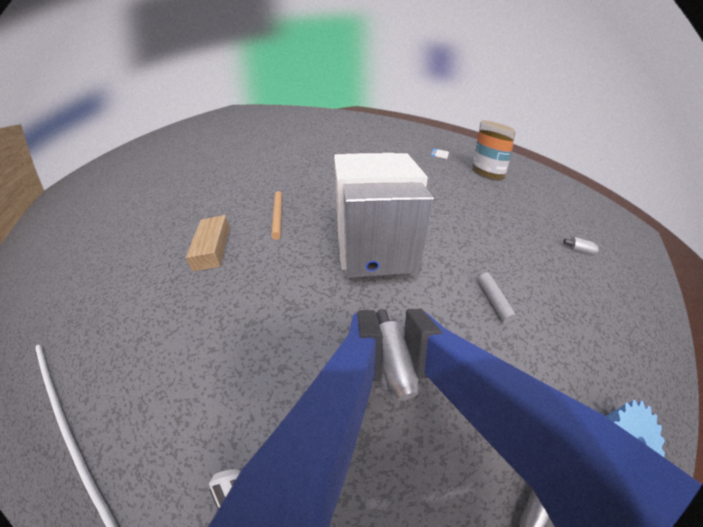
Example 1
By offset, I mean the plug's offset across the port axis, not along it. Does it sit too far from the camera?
Yes.
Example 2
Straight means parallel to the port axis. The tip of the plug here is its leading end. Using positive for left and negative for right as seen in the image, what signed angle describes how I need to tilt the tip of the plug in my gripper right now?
-5°
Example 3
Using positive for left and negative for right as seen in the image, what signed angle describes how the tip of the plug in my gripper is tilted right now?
5°
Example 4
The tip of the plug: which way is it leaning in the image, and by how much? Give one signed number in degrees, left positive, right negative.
5°
